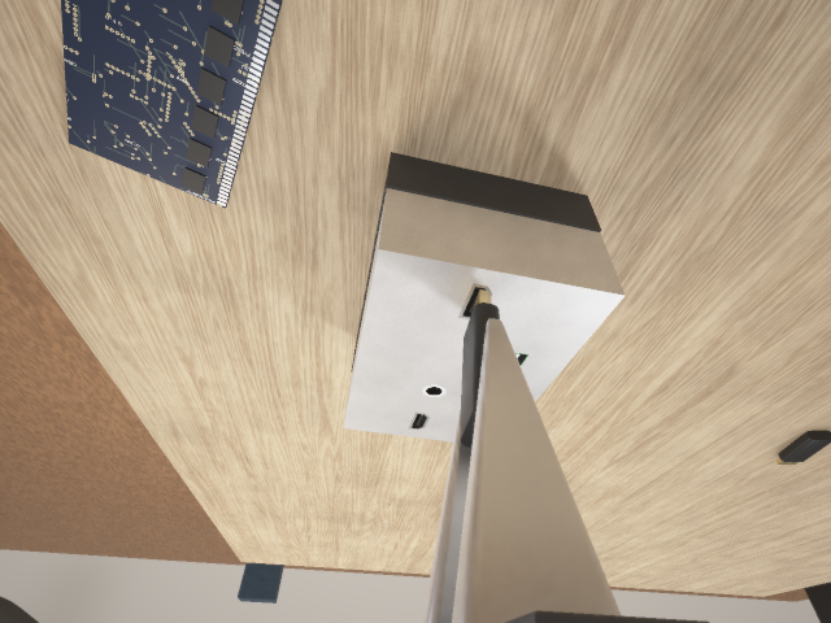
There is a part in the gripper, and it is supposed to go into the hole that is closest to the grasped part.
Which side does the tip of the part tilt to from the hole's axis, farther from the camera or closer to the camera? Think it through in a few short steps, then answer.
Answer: If it were straight, the part would be seen about 48° from end-on
It's seen about 39° from end-on
Its rear end leans 48 - 39 = 9° closer to the camera, so its tip points farther from the camera
=> Farther
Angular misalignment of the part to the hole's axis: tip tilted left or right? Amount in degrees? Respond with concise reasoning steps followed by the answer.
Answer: Tip at (480, 306)
20 mm back along its center line: (480, 348)
If it were straight, that would be at (485, 355)
The difference has a component of 3.6 px left
At about 3.34 px/mm, that's 3.6 / 3.34 = 1.1 mm
Its rear end leans asin(1.1 / 20) = 3° that way, so its tip points right
=> 3° right
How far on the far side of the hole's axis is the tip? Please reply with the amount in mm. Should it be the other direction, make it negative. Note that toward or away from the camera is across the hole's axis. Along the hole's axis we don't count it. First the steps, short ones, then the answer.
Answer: Tip at (480, 306), hole at (476, 303)
Gap along the axis ≈ 1.3 mm
Pushed straight in, it lands at (480, 303)
Its miss has a component of 0.9 px farther from the camera
Scale that way ≈ 2.01 px/mm
Offset = 0.9 / 2.01 = 0.4 mm
=> +0.4
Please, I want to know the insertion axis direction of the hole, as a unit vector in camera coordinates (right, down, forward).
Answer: [0.03, -0.75, 0.66]
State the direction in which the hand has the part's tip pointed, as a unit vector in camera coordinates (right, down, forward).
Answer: [0.11, -0.64, 0.76]
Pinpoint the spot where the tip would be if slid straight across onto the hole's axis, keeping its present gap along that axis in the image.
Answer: (476, 305)
